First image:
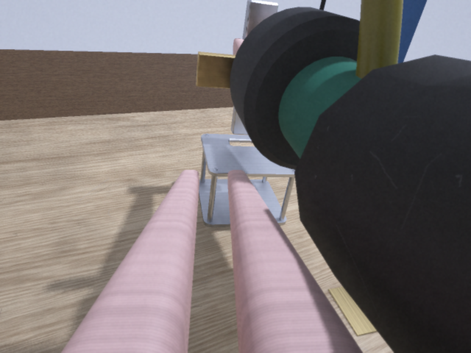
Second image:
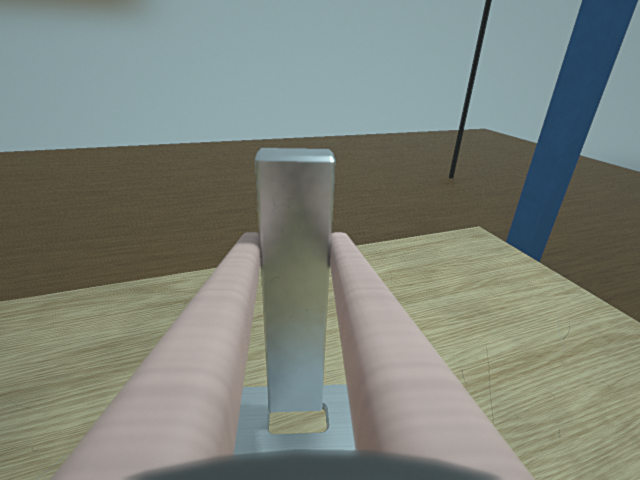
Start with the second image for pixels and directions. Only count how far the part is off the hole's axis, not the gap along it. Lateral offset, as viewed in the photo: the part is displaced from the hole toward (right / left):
Left
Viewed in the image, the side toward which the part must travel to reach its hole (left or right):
Right
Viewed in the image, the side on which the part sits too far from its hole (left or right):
Left
